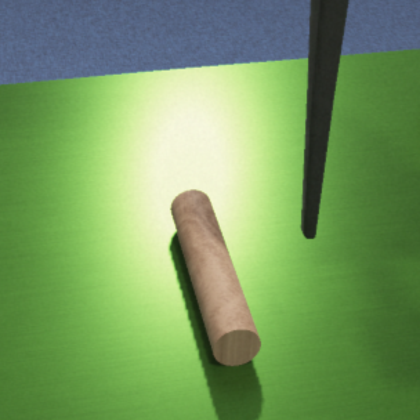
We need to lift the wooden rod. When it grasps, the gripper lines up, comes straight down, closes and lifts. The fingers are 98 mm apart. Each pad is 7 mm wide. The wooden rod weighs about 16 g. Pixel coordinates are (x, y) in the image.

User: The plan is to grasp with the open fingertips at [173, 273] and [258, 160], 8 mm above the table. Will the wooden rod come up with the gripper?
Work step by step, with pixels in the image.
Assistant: Way in: clear.
The fingers overlap it by 11 mm from their tips.
They meet a corner or a slope.
That's too steep for friction to hold.
Answer: No
